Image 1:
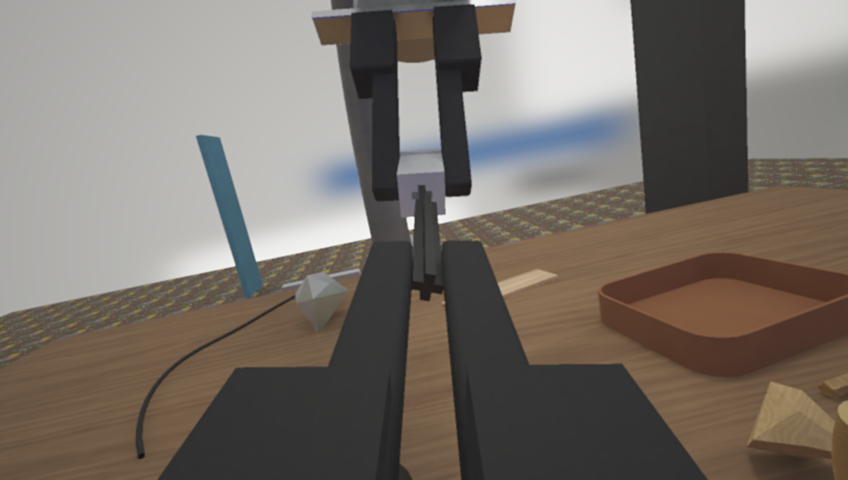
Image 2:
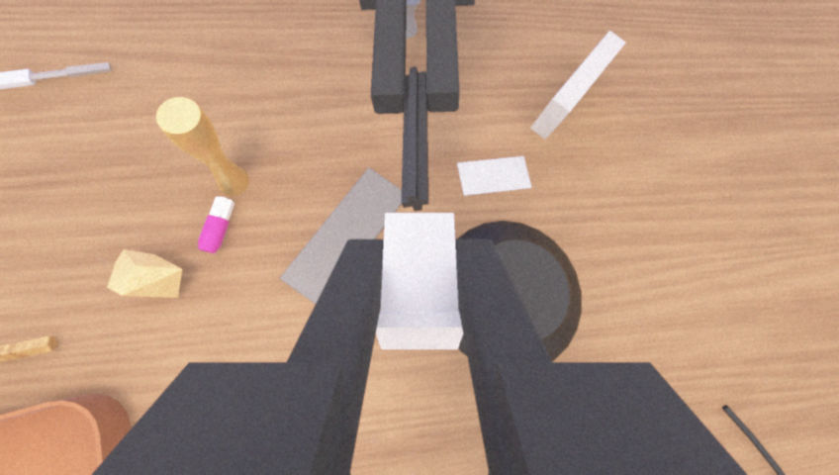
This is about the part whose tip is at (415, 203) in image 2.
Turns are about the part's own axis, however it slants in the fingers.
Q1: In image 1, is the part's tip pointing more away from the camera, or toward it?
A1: away
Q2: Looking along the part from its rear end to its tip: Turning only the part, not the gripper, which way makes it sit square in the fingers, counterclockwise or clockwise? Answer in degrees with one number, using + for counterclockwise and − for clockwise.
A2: 12
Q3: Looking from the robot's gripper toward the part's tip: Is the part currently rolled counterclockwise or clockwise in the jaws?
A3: clockwise
